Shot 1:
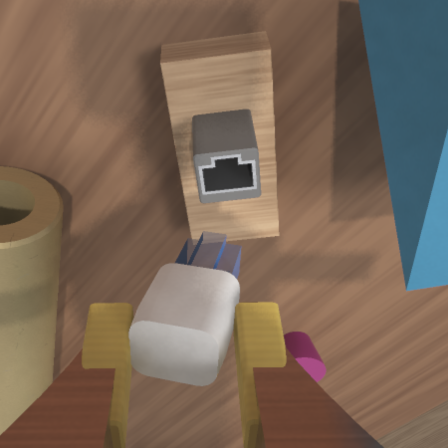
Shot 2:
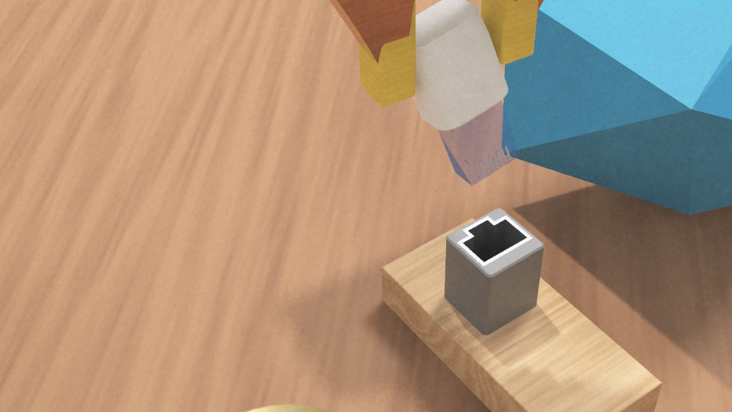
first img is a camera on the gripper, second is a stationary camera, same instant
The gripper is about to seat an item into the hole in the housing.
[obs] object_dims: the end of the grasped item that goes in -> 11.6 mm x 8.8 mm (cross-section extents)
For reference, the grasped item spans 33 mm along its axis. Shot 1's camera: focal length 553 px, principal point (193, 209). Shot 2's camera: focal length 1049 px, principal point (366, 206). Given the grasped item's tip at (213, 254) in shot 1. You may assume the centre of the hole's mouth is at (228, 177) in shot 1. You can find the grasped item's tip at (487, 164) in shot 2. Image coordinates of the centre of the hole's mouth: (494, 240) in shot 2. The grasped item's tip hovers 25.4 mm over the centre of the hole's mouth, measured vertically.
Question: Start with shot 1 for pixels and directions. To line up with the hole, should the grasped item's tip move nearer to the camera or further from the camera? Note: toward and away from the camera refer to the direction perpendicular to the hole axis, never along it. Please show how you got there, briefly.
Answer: Shot 1: tip at (213, 254), hole at (228, 177)
Shot 2: tip at (487, 164), hole at (494, 240)
Let g be the gap along the axis, d the offset away from shot 1's camera, and s the offset to the right in shot 1
s ≈ -4.8 mm
In shot 1 it looks 16.1 mm out along the axis: 0.59 g + 0.81 d + 0.02 s = 16.1
In shot 2 it looks 14.7 mm out along the axis: 0.7 g - 0.53 d + 0.48 s = 14.7
Solving: g = 25.4 mm, d = 1.5 mm
Final answer: Nearer
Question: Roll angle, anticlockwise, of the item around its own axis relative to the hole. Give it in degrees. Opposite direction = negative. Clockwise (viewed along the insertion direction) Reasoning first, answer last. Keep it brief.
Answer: Across its tip, its midline runs from (187, 250) to (240, 258)
Matched to the hole, that would run from (187, 254) to (240, 255)
So it's rolled about 8° clockwise
Final answer: -8
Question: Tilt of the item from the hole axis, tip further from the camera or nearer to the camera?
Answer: Further
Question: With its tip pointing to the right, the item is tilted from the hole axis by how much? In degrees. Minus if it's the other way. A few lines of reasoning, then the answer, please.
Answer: Tip at (213, 254)
30 mm back along its center line: (178, 340)
If it were straight, that would be at (221, 375)
The difference has a component of 38.9 px to the left
At about 5.86 px/mm, that's 38.9 / 5.86 = 6.6 mm
Its back end leans asin(6.6 / 30) = 13° that way, so its tip points to the right
Final answer: 13
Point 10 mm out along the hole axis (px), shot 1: (230, 202)
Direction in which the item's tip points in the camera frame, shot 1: [0.23, -0.41, 0.88]
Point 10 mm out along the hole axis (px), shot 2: (497, 206)
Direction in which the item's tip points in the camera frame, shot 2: [0.36, 0.74, 0.57]
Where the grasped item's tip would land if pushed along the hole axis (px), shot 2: (481, 253)
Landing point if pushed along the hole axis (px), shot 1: (209, 184)
